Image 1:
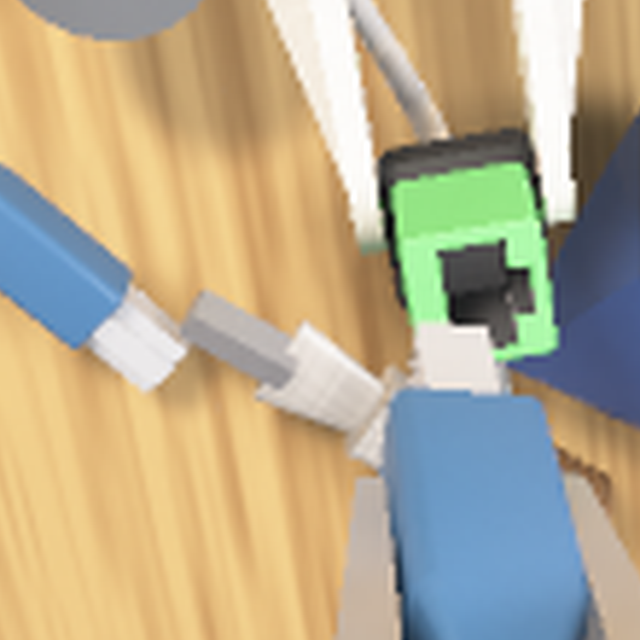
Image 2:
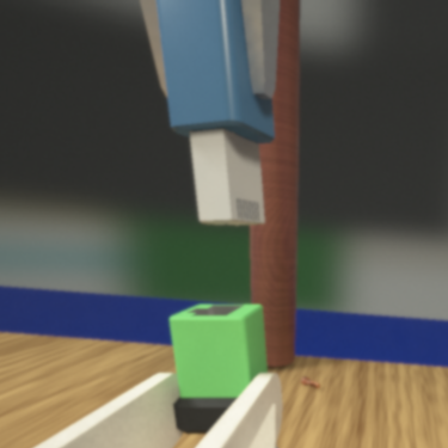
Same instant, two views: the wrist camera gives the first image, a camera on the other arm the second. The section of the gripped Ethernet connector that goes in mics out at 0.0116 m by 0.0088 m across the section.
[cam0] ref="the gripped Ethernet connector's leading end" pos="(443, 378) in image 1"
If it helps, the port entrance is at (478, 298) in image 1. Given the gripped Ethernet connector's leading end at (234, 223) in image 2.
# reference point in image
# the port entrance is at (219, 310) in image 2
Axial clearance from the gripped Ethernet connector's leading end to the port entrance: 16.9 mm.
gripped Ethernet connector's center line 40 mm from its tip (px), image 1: (486, 626)
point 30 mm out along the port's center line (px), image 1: (505, 439)
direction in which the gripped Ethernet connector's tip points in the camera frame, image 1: [-0.05, -0.54, 0.84]
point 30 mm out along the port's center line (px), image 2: (202, 148)
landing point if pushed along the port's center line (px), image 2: (241, 310)
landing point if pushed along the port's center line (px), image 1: (432, 303)
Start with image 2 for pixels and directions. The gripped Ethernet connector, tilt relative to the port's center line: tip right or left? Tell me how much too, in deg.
0°
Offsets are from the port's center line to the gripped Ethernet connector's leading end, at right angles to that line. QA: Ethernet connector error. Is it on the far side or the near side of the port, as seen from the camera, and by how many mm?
Near side, 2 mm
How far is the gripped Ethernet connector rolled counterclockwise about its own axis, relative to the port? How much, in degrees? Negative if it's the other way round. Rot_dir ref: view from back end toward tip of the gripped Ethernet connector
-16
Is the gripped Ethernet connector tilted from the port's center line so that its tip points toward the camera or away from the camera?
toward
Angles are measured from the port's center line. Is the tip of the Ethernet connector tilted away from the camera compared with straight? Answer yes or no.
no
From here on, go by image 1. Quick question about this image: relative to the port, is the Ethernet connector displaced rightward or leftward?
It's displaced leftward.
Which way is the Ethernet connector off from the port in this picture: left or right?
left
